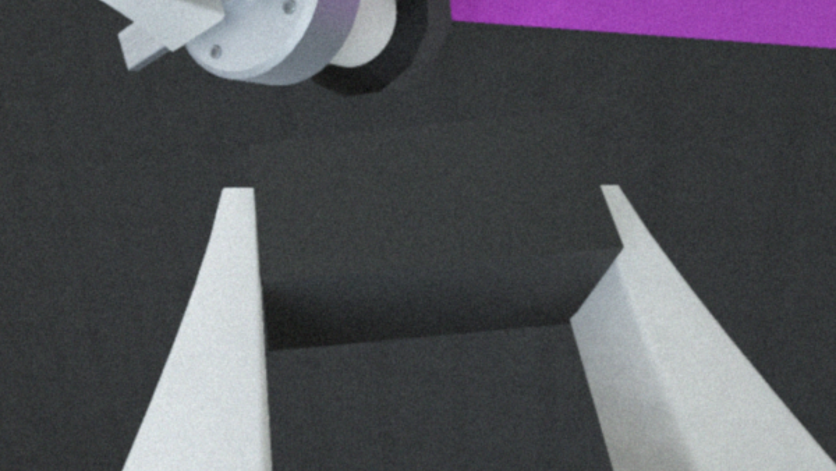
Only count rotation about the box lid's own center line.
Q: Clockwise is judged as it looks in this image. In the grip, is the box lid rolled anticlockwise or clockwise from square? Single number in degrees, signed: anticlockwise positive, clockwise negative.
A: +6
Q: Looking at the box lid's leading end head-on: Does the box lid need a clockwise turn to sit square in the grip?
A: No
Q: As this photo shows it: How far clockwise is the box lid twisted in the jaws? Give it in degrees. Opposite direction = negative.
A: -6
